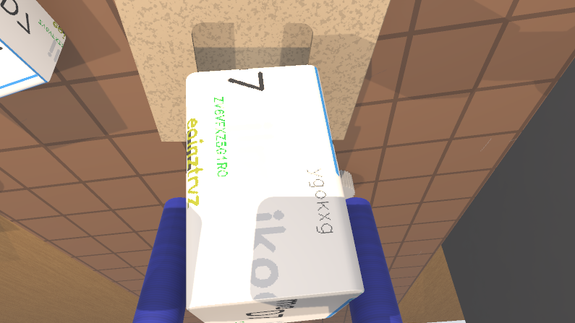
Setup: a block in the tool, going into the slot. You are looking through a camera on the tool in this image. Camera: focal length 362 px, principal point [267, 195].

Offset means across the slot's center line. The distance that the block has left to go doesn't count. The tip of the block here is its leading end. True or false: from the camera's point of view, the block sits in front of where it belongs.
True
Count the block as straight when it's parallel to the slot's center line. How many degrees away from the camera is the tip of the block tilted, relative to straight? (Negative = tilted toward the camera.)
-6°
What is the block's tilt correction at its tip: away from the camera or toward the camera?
The tip needs 6° away from the camera.
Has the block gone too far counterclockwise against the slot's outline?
Yes
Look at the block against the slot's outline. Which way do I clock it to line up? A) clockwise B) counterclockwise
A
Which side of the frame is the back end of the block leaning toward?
Right
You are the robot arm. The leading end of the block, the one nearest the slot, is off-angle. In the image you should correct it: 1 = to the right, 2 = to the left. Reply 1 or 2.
1
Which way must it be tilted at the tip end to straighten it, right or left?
right
